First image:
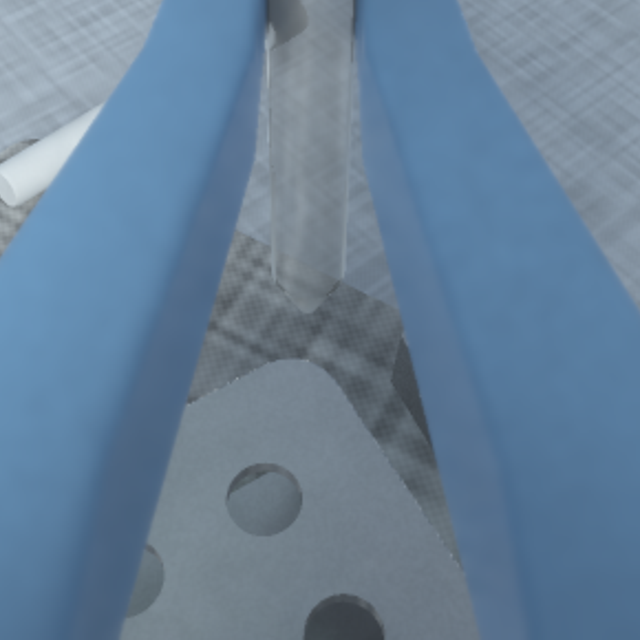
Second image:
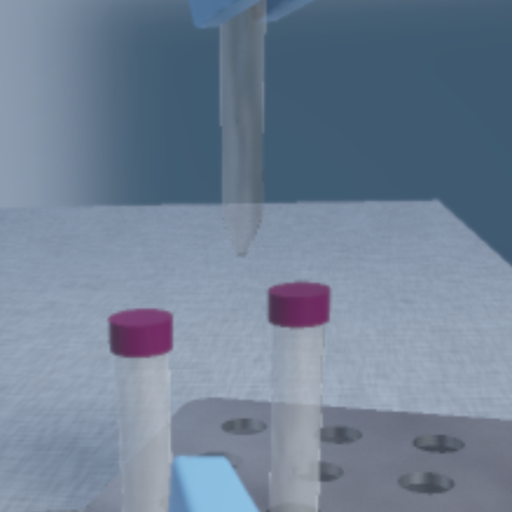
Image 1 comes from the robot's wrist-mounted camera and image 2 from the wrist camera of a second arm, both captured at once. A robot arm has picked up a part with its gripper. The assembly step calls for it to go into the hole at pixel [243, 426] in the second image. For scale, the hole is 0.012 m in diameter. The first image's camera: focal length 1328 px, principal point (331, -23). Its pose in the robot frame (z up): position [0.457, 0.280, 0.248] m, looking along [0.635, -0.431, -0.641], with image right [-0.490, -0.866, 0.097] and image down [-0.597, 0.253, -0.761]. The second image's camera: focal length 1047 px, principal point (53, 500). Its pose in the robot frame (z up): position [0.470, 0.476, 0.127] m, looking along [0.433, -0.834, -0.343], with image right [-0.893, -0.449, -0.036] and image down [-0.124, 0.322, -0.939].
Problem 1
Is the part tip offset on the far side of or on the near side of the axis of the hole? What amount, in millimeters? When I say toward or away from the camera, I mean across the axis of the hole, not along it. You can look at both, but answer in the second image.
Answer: Far side, 9.8 mm
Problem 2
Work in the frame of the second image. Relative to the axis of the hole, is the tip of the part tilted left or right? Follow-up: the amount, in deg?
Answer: Left, 0.1°
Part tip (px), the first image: (307, 305)
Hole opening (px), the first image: (264, 498)
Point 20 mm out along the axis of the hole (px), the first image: (262, 435)
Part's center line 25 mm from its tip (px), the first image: (309, 194)
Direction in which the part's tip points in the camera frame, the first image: [-0.02, 0.73, 0.68]
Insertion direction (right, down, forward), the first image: [-0.02, 0.73, 0.68]
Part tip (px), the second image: (242, 254)
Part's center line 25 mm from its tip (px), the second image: (242, 151)
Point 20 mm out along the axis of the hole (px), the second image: (243, 352)
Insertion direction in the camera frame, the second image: [0.07, 0.91, 0.42]
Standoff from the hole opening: 42.6 mm
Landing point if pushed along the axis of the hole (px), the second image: (241, 413)
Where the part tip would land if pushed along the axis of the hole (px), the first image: (305, 454)
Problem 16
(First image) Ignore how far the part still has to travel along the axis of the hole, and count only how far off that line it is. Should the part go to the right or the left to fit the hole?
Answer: It should go to the left.
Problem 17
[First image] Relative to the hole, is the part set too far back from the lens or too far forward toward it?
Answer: Too far back from the lens, 7.3 mm.
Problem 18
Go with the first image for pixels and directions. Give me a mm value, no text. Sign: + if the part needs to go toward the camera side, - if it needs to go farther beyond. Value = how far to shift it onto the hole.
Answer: 7.3
